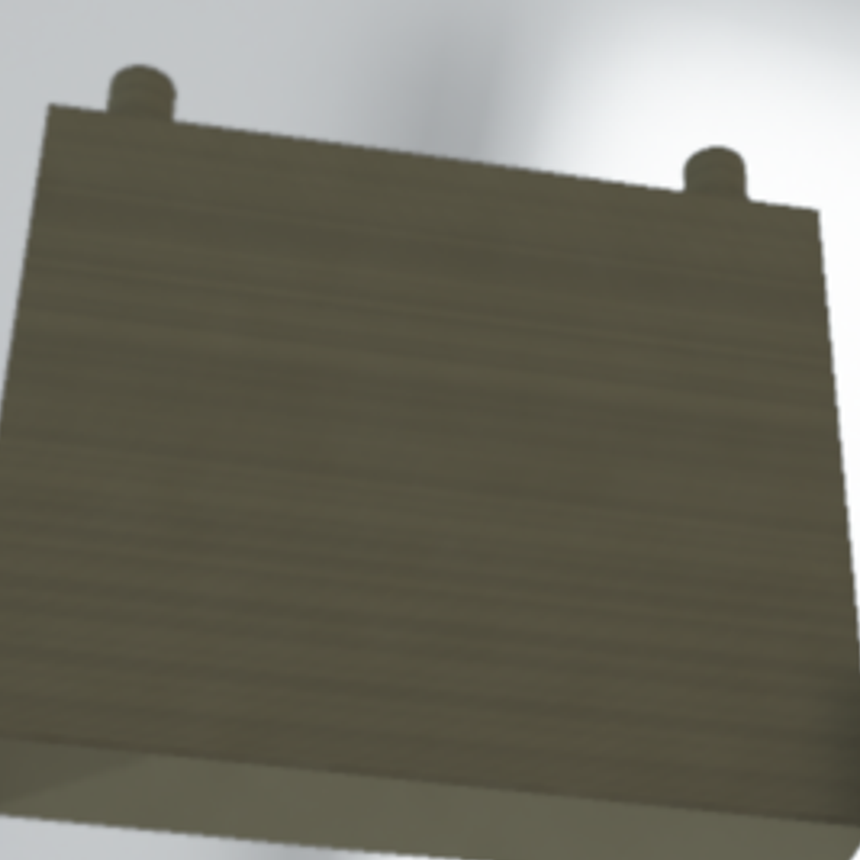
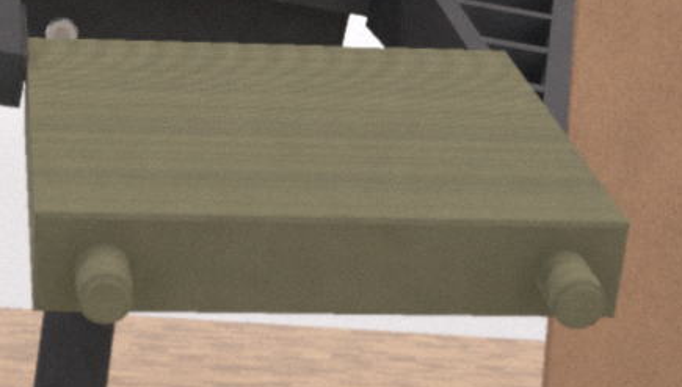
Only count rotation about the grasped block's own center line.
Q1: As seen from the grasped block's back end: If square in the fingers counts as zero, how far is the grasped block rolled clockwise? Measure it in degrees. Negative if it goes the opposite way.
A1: 8
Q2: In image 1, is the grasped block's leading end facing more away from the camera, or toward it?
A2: Away
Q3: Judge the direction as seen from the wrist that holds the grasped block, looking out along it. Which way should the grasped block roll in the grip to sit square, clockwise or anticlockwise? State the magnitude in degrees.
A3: Anticlockwise, 8°
